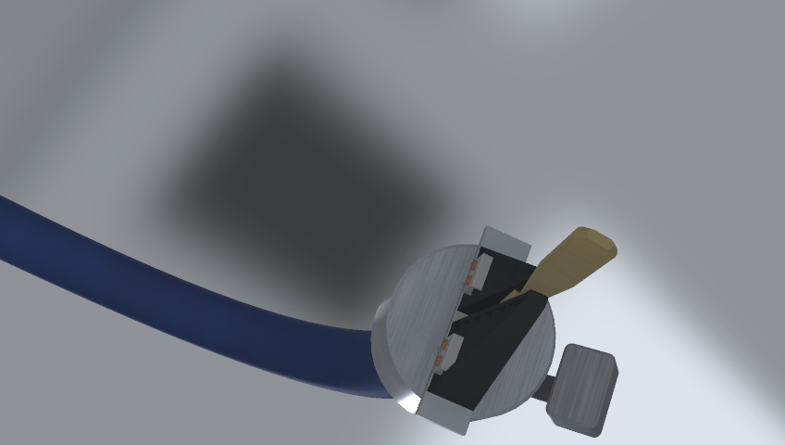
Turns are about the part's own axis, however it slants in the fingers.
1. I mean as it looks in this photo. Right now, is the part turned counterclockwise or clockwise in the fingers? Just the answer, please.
clockwise
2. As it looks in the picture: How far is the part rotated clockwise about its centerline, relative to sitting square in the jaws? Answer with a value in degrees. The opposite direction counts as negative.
8
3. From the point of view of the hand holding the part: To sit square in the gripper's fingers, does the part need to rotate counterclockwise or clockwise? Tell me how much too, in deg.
clockwise, 8 degrees
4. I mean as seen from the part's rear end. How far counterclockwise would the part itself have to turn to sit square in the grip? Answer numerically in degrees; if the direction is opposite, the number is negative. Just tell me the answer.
-8
